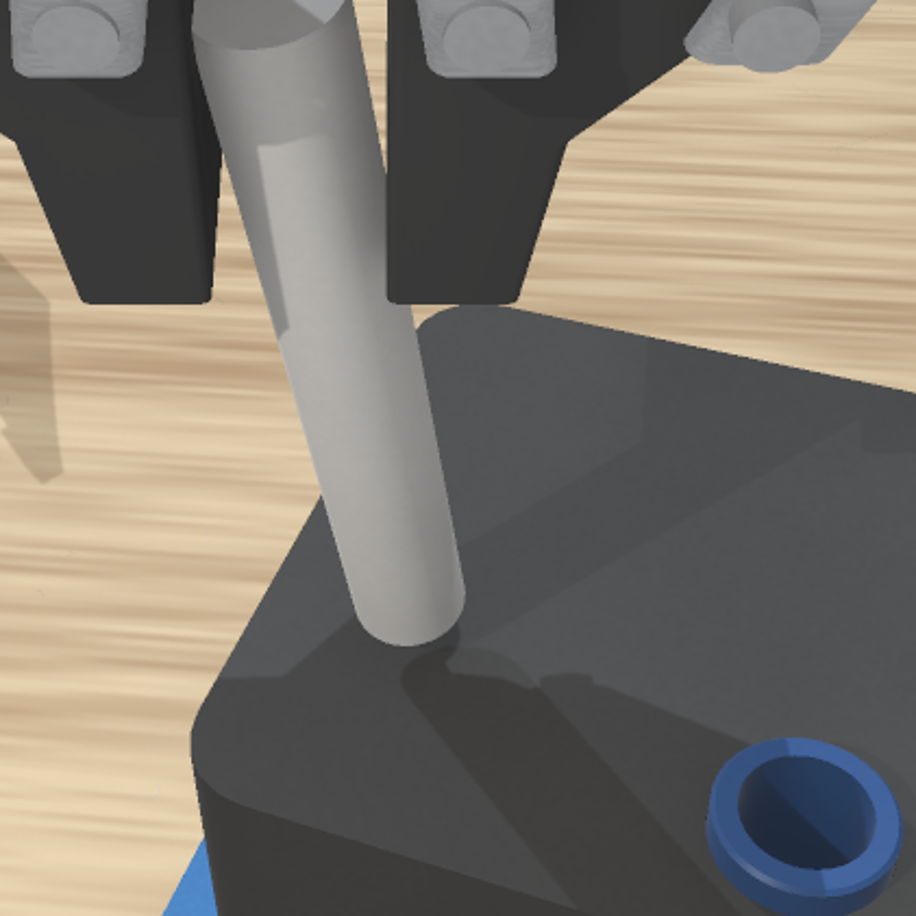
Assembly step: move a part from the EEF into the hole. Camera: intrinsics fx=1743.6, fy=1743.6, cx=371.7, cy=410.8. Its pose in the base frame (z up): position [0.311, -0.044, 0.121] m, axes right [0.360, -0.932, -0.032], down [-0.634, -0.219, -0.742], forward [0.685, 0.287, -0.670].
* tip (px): (409, 597)
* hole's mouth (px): (806, 811)
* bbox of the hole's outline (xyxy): [737, 755, 876, 869]
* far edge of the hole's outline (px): (805, 756)
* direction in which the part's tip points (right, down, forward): [0.14, 0.60, 0.79]
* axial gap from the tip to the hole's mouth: 1.2 mm
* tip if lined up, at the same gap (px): (808, 802)
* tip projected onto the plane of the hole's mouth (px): (409, 606)
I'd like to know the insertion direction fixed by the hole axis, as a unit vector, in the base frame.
[0.00, 0.00, -1.00]
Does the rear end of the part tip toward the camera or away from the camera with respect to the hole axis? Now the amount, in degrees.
toward, 11°
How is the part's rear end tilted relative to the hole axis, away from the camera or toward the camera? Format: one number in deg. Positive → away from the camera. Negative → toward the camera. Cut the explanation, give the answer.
-11
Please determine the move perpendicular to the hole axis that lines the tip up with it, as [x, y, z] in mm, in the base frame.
[-9.8, -37.1, 0.0]
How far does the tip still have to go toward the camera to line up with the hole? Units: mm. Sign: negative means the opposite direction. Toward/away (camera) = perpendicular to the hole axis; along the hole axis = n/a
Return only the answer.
17.2
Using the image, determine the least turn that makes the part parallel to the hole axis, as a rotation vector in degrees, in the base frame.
[2, 12, 0]
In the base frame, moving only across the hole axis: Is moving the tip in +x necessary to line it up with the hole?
no
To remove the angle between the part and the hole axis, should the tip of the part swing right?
no
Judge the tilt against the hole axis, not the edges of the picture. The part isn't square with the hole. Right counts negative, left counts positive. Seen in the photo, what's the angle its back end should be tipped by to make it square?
-4°
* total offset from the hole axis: 38.3 mm
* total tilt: 12°
